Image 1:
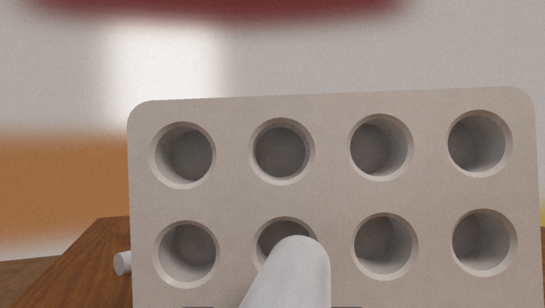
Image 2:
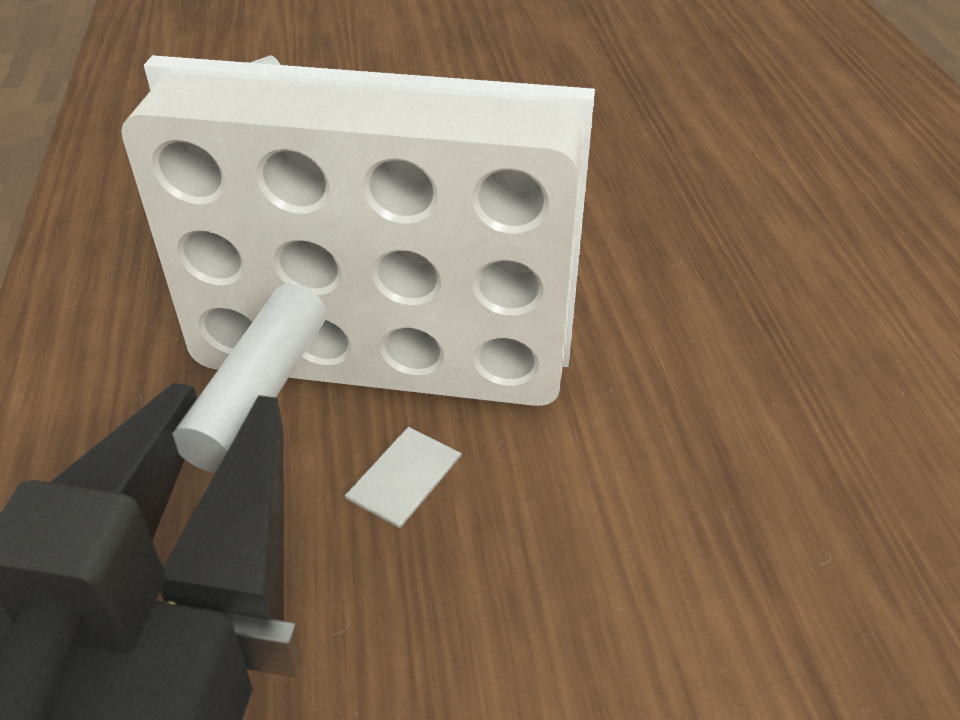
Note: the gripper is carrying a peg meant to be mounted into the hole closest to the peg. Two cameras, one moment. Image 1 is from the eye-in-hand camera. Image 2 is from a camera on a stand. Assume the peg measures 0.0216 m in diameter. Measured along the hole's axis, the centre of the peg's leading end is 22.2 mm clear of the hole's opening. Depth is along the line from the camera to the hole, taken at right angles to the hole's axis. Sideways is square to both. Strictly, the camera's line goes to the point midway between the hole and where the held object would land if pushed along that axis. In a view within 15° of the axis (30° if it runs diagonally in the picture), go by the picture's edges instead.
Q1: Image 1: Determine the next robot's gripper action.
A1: Swing the peg's back end 9° right, pivoting on its tip. Move the peg 4 mm left. Then guide it straight in.
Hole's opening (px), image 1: (285, 250)
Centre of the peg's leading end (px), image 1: (298, 266)
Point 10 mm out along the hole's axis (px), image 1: (286, 257)
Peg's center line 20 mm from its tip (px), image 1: (293, 287)
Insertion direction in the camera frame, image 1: [0.00, 0.01, 1.00]
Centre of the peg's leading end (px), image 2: (300, 305)
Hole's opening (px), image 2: (307, 268)
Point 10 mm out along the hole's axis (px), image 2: (299, 284)
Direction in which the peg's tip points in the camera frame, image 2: [0.30, -0.68, 0.67]
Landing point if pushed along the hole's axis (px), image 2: (316, 269)
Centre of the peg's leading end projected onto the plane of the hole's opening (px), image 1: (295, 250)

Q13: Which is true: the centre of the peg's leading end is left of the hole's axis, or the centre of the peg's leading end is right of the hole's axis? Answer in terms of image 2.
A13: Right

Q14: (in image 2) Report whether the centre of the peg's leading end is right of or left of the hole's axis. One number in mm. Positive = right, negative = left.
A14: 4
